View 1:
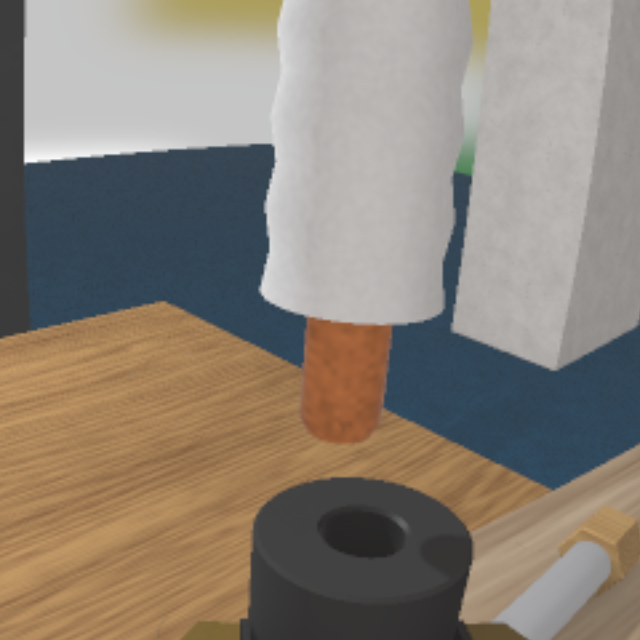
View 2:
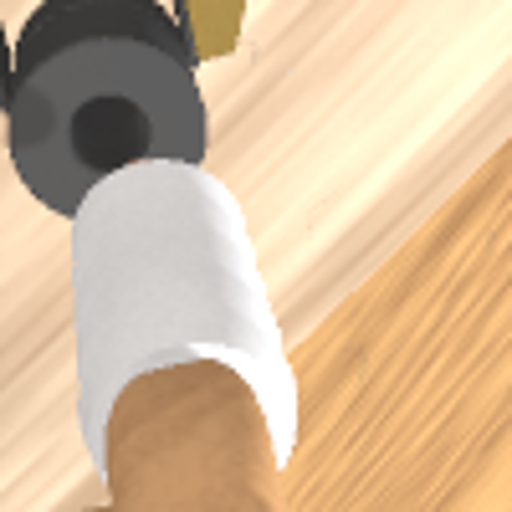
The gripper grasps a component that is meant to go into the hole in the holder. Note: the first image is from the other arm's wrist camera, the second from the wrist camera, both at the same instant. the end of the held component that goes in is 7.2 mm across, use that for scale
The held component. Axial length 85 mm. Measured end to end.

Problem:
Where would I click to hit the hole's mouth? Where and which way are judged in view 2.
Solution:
(108, 134)
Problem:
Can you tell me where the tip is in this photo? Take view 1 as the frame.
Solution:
(338, 428)
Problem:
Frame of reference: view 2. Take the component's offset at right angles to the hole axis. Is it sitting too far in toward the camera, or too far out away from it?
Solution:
Too far out away from it
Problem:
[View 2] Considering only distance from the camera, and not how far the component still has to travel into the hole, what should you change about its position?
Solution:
Move it closer to the camera
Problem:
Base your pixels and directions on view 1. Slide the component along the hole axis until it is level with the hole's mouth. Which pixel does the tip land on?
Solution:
(330, 511)
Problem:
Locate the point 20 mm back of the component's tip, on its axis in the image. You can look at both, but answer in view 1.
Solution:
(360, 203)
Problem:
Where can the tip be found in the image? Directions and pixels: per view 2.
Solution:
(148, 187)
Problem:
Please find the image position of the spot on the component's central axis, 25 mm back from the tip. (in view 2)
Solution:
(169, 306)
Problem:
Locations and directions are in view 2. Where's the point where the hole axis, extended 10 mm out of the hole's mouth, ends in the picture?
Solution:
(112, 171)
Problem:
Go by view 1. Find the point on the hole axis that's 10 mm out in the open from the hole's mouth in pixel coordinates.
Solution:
(377, 432)
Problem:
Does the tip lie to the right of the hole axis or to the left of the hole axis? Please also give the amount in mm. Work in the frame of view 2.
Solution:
3.2 mm right
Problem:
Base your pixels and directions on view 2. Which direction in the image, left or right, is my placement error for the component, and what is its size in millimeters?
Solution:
Right, 3.2 mm
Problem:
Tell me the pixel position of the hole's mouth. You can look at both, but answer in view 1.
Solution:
(364, 530)
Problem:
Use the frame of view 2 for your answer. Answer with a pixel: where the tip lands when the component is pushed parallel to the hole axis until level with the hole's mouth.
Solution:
(142, 154)
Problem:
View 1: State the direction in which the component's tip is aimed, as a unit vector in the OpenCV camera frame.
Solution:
[-0.07, 0.94, 0.34]
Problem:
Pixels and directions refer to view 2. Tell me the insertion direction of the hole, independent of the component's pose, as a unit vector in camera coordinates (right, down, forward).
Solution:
[-0.07, -0.26, 0.96]
